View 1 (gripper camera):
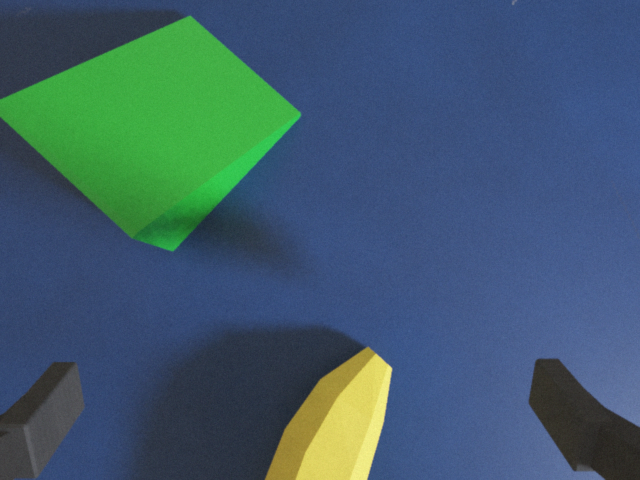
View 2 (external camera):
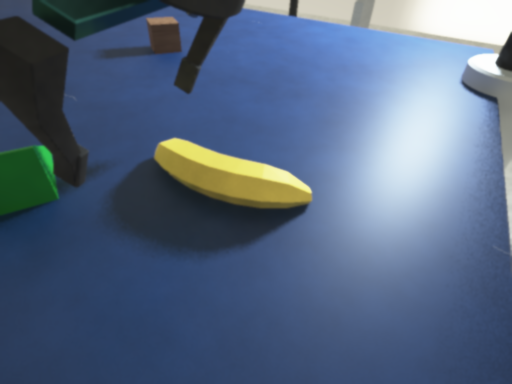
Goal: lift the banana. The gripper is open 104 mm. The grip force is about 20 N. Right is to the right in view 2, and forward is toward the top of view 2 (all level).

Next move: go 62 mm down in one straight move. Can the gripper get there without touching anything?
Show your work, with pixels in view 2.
Path of the gripper's tip: (138, 123) to (155, 201)
Height above the table: 35 mm to -27 mm
After 32 mm, a finger hits the table at (102, 229).
Answer: No.
